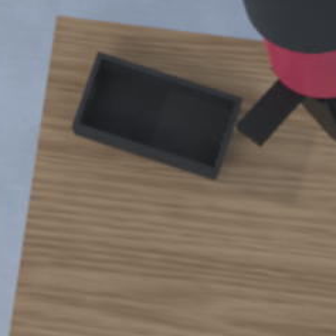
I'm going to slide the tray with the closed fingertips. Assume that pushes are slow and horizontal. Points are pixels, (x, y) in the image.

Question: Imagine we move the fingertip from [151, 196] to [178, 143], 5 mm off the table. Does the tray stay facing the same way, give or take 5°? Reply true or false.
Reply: false
